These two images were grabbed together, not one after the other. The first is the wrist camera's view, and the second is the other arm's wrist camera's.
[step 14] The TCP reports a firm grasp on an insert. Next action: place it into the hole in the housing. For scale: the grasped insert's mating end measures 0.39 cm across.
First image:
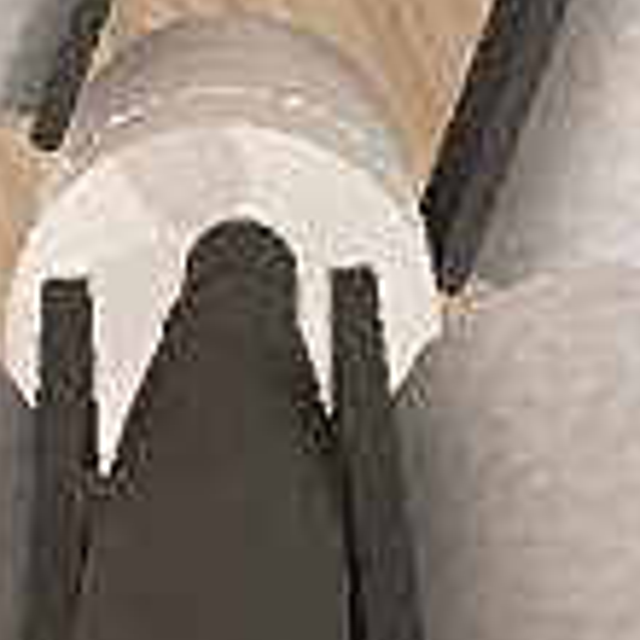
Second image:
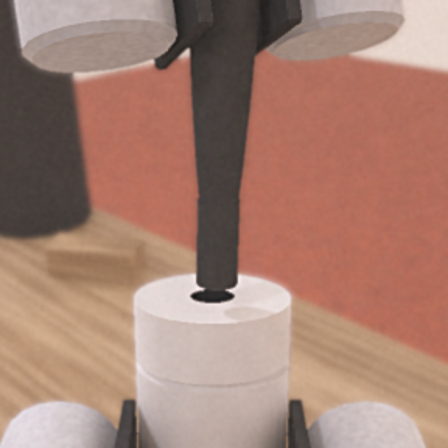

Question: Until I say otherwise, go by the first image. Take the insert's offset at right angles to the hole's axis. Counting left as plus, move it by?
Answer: 1 mm
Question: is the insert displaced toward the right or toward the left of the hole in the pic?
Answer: toward the right
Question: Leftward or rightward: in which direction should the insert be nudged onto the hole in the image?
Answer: Leftward
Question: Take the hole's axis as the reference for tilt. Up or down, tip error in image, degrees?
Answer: Down 2°
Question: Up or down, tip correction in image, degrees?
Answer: Up 2°
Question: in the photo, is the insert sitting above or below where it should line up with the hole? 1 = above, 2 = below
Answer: 1
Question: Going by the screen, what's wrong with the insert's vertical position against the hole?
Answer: It's high
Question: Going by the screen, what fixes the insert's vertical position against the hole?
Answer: Bring it lower
